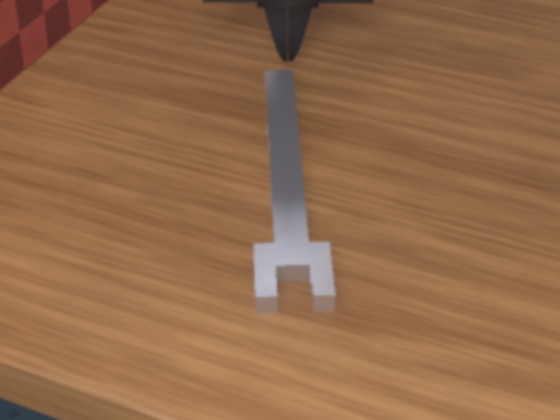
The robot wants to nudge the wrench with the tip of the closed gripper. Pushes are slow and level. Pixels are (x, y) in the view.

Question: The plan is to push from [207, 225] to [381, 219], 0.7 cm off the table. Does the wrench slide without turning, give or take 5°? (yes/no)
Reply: no
